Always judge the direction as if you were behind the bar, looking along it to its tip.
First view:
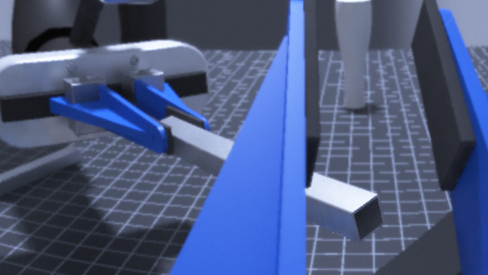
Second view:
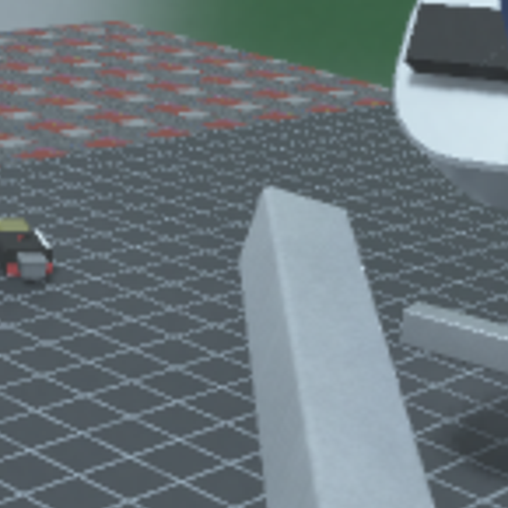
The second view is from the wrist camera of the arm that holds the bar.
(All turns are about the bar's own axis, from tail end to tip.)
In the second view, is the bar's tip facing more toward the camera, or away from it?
away
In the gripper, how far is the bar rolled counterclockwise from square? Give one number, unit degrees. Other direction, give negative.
-13
